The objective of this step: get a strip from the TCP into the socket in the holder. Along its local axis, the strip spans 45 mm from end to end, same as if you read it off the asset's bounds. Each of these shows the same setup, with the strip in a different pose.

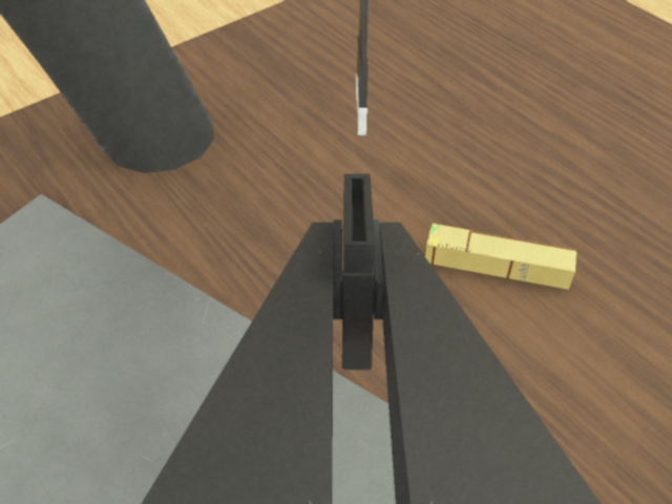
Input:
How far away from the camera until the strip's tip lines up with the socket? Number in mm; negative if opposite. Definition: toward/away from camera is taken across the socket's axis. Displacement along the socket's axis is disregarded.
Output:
0.0

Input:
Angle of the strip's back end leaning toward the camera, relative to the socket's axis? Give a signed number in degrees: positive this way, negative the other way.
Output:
-1

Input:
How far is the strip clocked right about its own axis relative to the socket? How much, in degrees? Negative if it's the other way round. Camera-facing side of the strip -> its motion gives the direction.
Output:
0

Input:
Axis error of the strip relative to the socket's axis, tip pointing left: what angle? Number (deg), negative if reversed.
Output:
1

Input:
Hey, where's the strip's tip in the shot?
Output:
(360, 110)

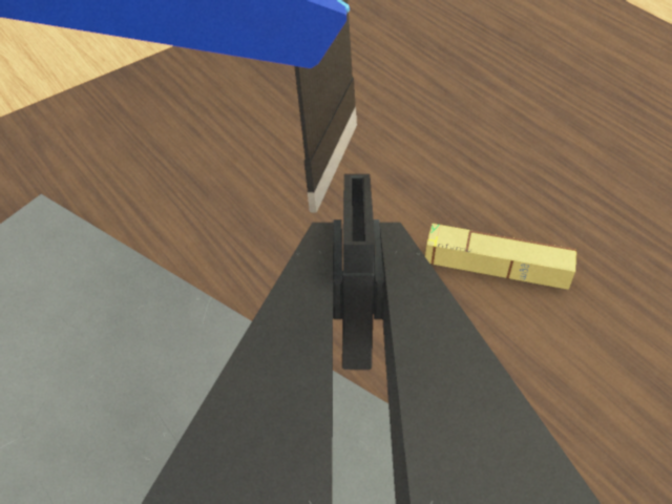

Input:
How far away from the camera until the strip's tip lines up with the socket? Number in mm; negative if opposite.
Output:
-4.8

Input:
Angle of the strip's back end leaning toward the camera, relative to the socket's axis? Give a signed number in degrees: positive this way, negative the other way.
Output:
14

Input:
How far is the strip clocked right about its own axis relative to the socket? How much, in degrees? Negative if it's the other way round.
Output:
-14

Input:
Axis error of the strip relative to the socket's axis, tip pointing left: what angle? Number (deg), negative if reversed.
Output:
-4

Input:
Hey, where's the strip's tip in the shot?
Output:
(335, 165)

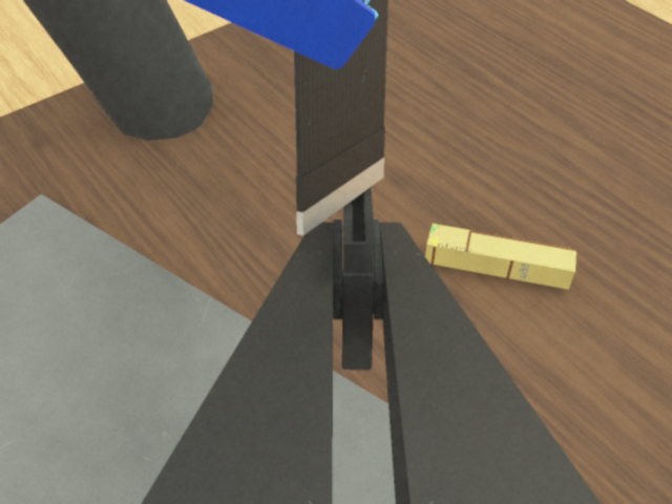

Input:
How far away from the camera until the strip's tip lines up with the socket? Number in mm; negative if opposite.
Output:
1.1

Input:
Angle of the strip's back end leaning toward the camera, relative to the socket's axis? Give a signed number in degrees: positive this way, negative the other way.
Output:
2

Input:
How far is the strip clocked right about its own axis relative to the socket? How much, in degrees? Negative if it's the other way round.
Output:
-29

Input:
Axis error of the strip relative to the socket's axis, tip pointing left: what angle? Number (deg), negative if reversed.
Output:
0

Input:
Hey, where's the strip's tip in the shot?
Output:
(343, 203)

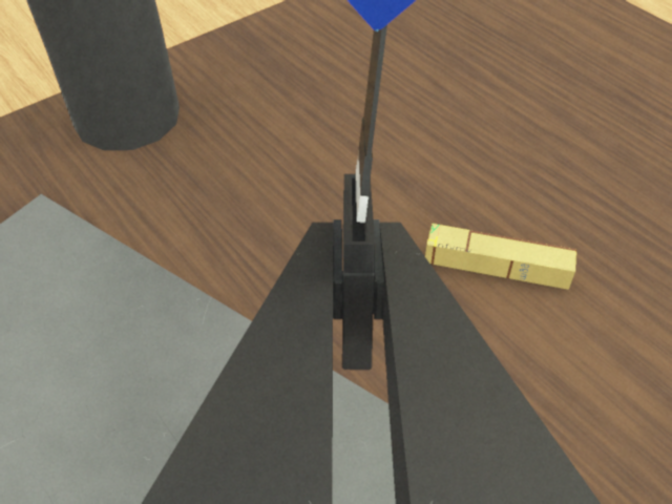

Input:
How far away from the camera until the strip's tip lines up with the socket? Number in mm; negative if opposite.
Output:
5.2

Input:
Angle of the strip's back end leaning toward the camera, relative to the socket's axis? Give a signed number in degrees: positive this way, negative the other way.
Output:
-5

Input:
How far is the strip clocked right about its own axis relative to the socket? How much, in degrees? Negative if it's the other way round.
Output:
0

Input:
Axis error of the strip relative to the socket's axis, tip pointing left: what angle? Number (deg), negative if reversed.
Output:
6

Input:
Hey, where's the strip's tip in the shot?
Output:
(359, 194)

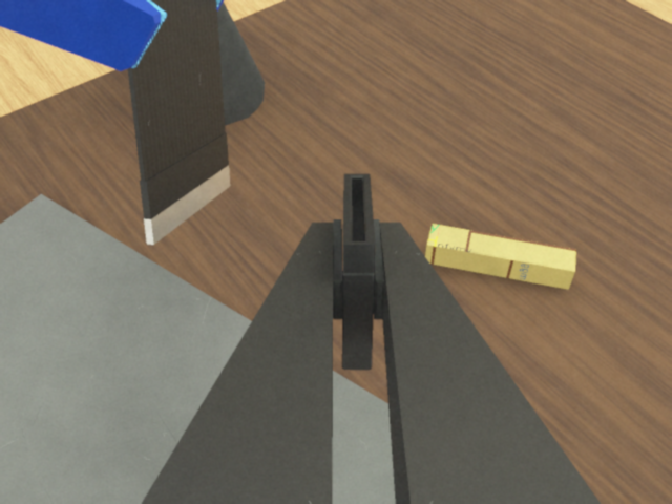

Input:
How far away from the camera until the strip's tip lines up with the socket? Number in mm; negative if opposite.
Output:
4.4

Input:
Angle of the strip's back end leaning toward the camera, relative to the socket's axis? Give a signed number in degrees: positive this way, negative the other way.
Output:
-2

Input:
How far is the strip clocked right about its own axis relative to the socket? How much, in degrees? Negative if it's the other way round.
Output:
-15

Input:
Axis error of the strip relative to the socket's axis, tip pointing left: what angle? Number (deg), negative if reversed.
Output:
0

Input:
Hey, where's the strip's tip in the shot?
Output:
(192, 212)

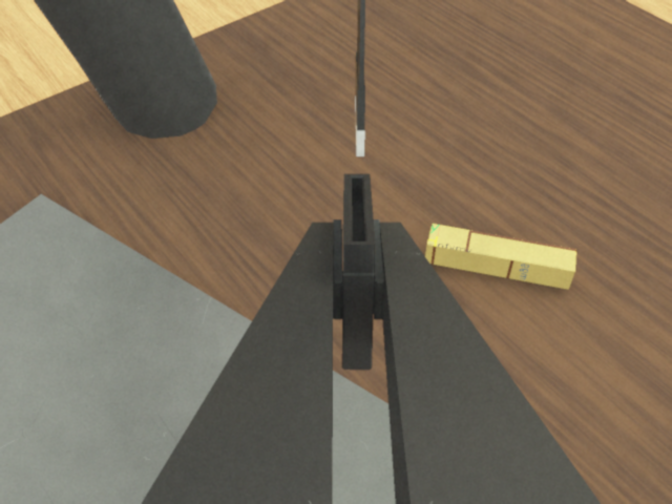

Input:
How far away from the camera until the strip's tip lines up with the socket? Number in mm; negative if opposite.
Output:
0.0

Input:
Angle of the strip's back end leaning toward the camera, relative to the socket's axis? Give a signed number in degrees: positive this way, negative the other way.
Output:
0

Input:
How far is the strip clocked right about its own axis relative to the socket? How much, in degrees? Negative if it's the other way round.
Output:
0

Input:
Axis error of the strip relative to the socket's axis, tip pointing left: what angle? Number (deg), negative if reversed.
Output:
0

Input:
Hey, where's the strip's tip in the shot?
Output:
(359, 128)

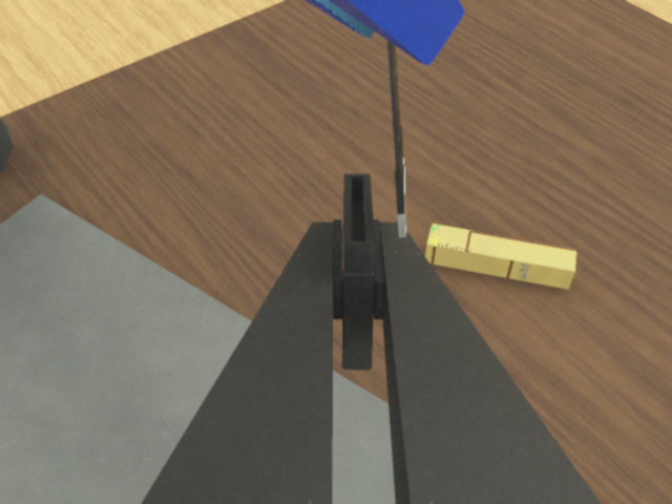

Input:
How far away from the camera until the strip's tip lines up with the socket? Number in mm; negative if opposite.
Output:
-0.7

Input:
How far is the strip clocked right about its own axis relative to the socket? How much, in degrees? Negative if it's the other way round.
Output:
-4

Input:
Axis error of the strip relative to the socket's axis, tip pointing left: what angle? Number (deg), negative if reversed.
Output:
-6

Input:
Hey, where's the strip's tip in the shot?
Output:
(402, 203)

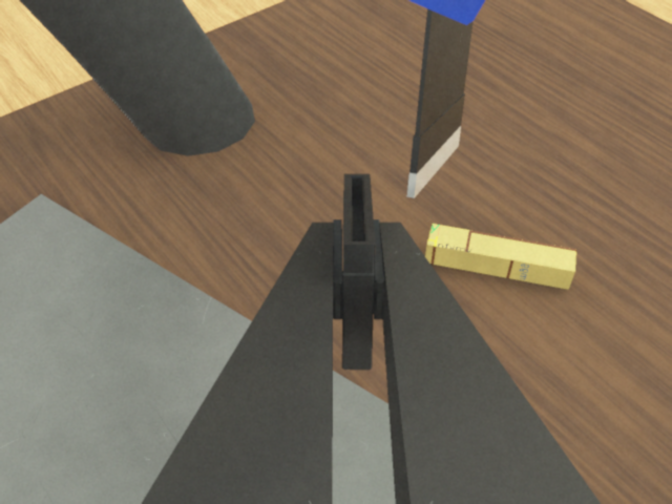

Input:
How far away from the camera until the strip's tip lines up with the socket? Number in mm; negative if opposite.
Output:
-1.2

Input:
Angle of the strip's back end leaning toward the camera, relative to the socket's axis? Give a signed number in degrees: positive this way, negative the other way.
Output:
1

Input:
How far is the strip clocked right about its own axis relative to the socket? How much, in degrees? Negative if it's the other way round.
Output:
-21

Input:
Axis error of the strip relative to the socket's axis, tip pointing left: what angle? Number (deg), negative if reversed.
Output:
3

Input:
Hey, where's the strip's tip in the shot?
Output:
(435, 169)
